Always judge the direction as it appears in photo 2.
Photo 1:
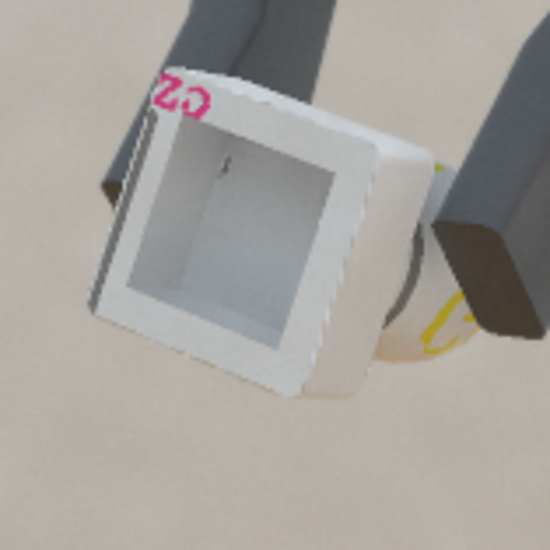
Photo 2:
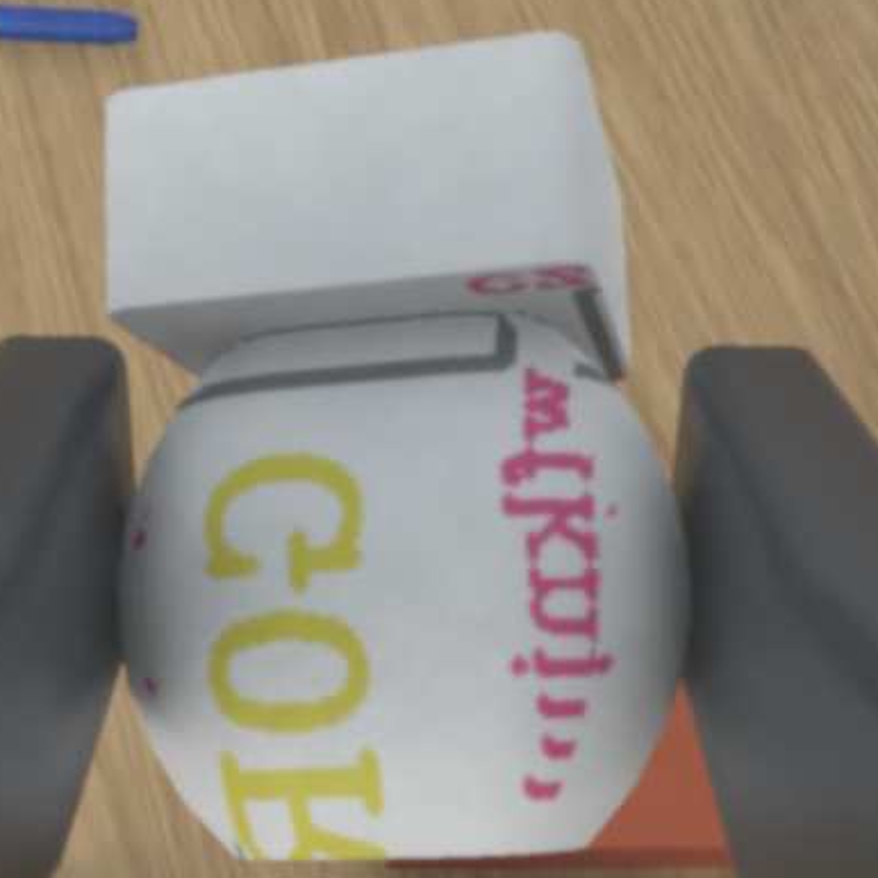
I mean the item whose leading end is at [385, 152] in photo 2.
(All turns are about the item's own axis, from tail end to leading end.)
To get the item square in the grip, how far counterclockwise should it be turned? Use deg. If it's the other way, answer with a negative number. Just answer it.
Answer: -13
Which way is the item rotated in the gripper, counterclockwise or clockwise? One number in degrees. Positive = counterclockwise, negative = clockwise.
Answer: +13
